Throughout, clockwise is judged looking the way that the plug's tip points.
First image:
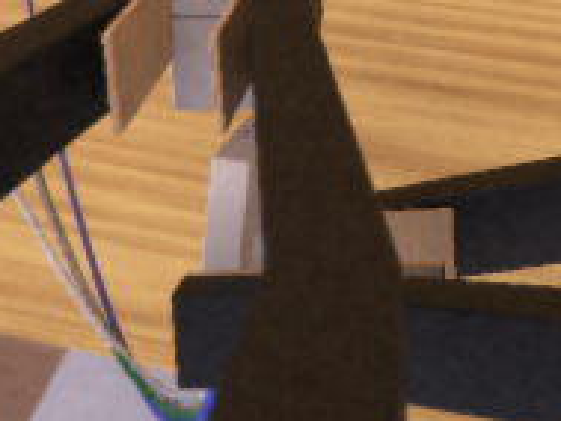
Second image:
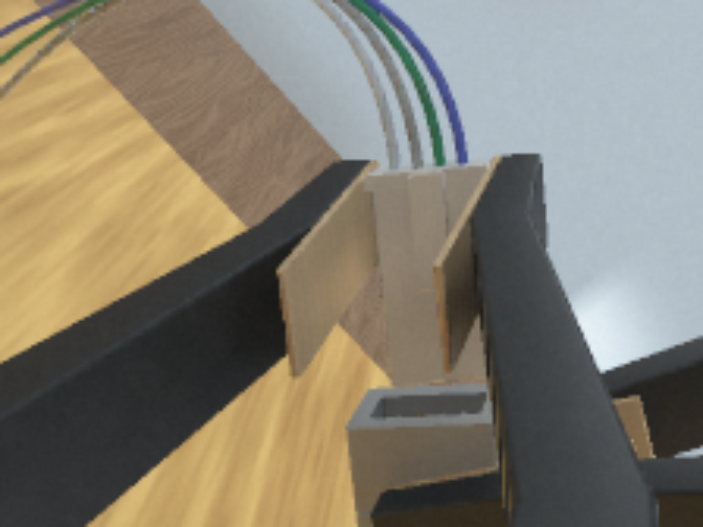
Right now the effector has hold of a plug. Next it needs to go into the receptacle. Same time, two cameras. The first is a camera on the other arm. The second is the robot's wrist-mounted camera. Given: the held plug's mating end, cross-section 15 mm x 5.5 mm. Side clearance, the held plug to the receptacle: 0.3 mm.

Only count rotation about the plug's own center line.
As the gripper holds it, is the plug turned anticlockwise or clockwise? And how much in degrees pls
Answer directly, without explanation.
Anticlockwise, 5°
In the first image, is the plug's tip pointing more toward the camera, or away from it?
Toward
